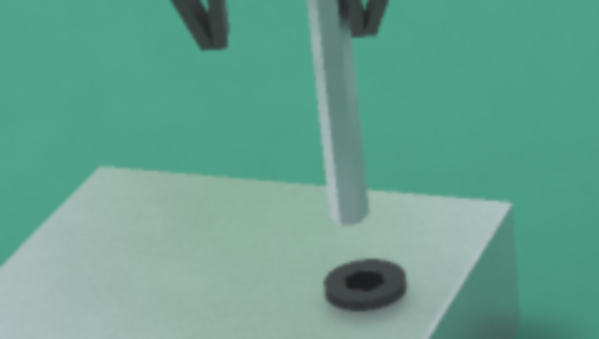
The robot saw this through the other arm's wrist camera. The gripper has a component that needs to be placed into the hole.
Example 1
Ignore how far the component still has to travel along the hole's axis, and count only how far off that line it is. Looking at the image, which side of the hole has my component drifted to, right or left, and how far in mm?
Left, 1.1 mm
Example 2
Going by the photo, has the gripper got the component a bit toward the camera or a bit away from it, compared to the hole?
A bit toward the camera, 2.0 mm.
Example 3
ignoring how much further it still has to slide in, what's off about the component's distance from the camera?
it's too close
